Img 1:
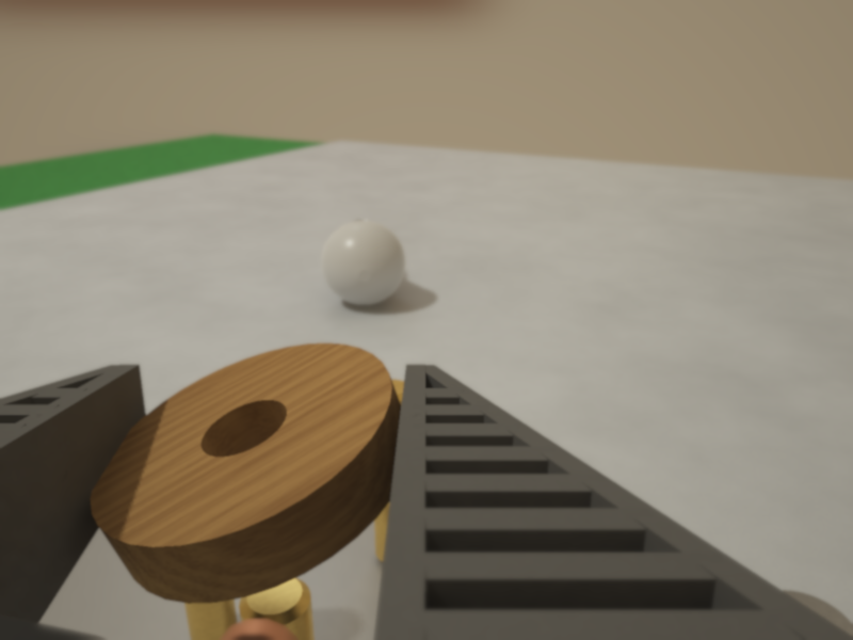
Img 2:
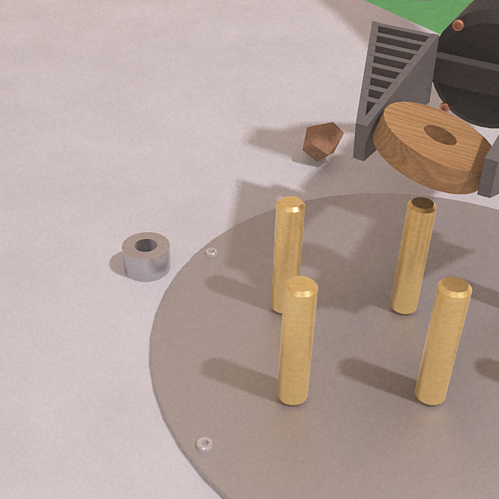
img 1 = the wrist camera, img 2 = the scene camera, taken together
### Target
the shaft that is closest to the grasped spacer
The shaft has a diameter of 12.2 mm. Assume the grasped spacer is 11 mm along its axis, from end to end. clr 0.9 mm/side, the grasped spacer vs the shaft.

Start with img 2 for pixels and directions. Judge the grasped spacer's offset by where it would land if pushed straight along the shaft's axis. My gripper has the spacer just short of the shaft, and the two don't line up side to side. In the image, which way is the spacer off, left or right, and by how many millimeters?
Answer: Left, 1.2 mm
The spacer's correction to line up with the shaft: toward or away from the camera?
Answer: Away
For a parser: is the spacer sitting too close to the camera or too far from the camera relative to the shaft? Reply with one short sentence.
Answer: It is too close to the camera.
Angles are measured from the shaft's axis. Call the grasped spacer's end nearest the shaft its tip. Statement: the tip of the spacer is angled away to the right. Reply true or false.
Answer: false
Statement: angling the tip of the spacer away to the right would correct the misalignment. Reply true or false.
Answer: true
